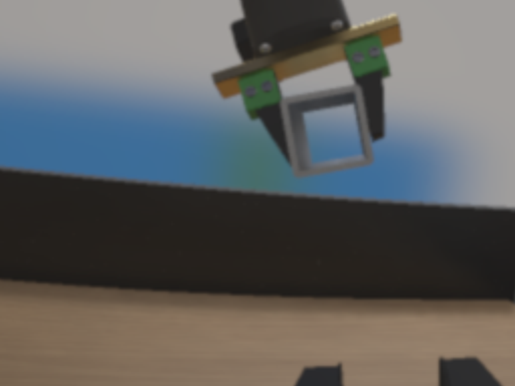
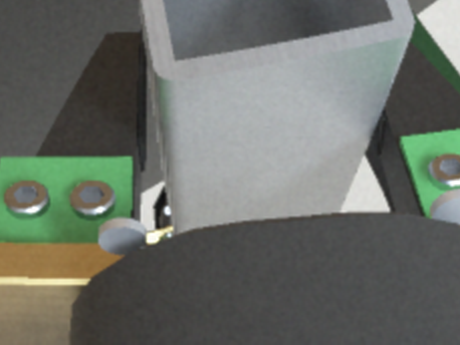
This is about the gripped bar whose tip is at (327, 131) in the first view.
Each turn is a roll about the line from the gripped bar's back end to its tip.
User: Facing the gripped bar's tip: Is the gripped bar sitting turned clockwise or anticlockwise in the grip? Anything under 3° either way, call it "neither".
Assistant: clockwise
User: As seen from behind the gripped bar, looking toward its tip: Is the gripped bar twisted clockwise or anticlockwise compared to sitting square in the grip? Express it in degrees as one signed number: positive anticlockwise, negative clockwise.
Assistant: 8
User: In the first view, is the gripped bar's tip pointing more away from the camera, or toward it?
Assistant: toward
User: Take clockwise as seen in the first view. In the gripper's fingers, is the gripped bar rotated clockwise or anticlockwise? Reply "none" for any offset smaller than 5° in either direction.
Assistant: clockwise
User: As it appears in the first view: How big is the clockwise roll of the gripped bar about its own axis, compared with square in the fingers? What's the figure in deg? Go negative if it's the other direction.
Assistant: 8
